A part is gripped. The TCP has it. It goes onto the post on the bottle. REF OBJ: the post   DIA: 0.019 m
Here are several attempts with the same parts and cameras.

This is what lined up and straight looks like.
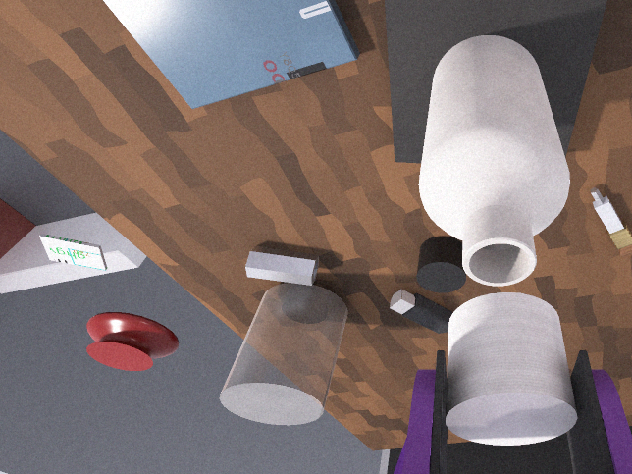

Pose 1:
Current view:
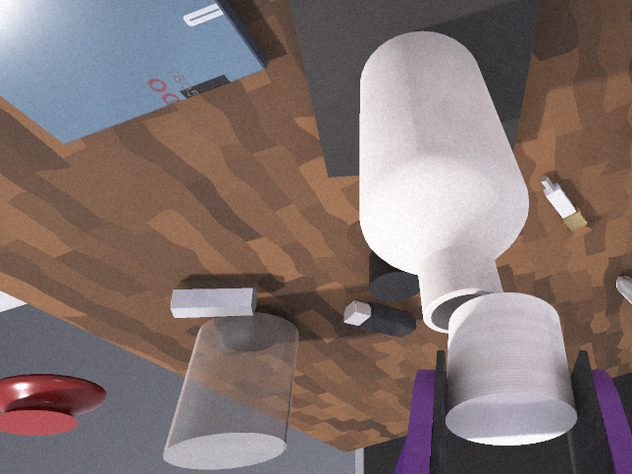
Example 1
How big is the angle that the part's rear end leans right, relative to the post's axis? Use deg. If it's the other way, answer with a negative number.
-10
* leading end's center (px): x=503, y=324
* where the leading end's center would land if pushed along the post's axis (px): x=500, y=310

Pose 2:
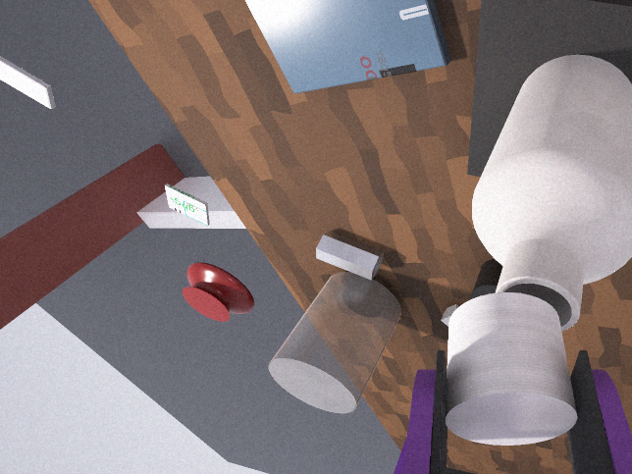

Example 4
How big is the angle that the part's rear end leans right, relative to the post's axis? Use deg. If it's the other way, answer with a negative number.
16
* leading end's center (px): x=503, y=324
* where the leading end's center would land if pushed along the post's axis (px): x=507, y=311

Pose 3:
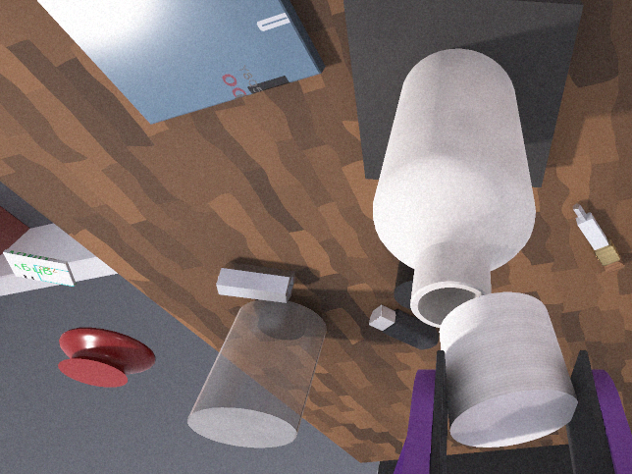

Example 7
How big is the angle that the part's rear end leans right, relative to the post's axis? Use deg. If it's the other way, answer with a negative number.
9
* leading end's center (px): x=494, y=325
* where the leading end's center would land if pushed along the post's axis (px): x=493, y=307

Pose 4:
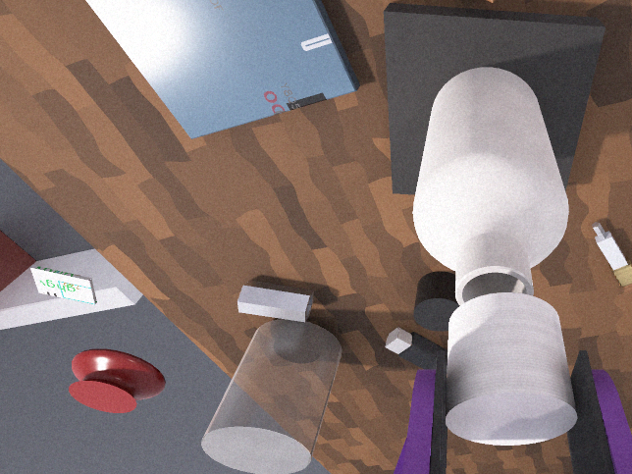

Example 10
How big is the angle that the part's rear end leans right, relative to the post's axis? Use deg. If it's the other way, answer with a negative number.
0
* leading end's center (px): x=503, y=324
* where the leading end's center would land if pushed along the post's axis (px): x=501, y=294

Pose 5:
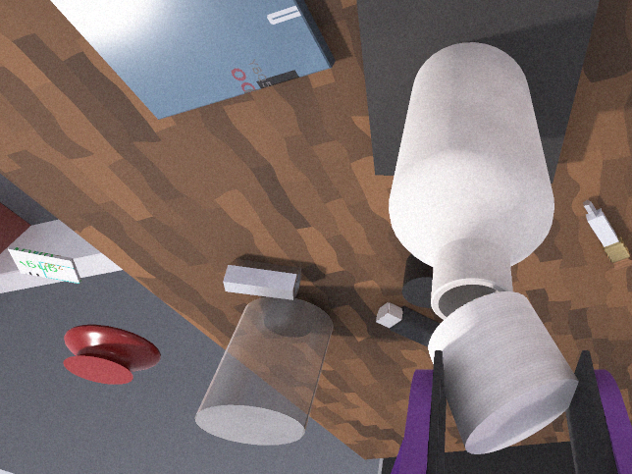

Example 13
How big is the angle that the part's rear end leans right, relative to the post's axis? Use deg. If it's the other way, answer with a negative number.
23
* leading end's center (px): x=480, y=328
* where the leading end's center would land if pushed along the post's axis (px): x=479, y=309

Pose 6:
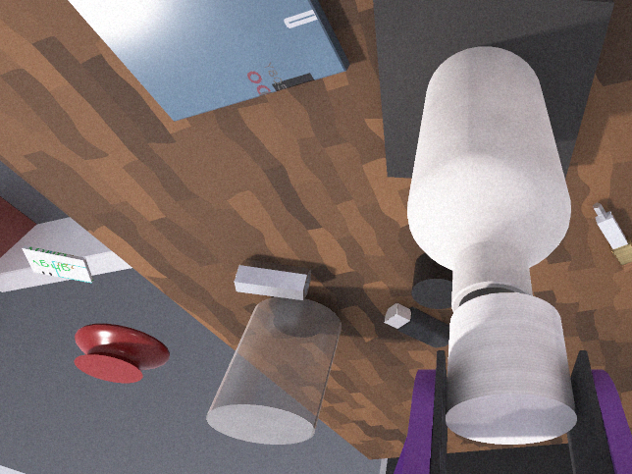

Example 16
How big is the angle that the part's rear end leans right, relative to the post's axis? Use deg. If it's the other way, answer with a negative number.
-1
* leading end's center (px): x=505, y=323
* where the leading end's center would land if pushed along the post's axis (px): x=504, y=307
